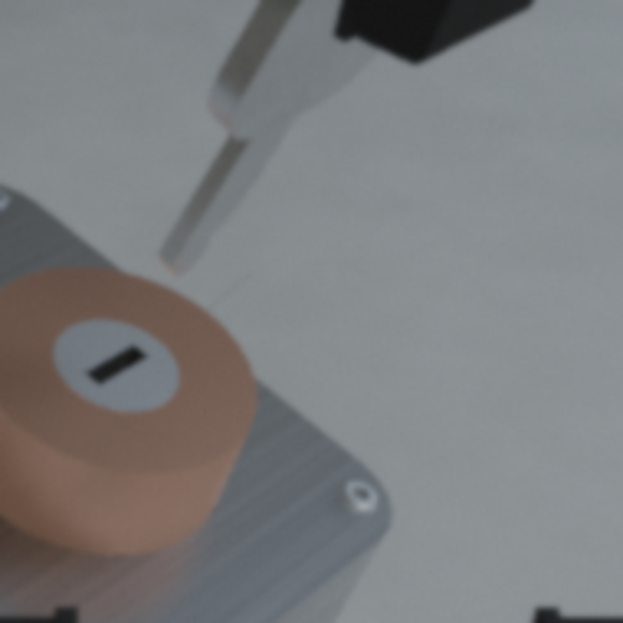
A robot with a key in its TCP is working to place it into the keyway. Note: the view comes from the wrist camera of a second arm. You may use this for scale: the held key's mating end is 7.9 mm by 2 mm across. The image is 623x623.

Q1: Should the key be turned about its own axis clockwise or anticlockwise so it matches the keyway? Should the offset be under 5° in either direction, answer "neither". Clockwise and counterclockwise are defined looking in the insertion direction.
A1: neither

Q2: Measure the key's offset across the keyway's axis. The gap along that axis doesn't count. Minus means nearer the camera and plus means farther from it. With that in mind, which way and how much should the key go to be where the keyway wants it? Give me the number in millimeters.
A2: -2.1 mm

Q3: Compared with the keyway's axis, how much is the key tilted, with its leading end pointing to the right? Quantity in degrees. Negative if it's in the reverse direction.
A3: -9.2

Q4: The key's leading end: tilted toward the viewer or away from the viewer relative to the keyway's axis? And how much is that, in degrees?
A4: Away, 4.7°

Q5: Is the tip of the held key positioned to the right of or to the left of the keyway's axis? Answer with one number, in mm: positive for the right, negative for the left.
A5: 2.4

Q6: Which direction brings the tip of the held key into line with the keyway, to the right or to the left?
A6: Left
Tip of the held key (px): x=176, y=267
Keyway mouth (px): x=116, y=364
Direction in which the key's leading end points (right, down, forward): [-0.35, 0.51, 0.78]
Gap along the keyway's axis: 13.1 mm
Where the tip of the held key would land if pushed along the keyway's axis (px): x=142, y=360
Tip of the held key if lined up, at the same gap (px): x=149, y=271
